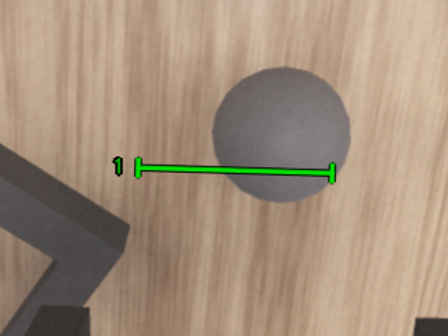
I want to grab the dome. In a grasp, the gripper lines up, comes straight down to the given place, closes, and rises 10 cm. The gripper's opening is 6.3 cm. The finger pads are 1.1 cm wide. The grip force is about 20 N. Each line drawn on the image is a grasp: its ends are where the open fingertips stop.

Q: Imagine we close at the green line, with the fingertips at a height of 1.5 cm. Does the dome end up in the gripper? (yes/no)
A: no
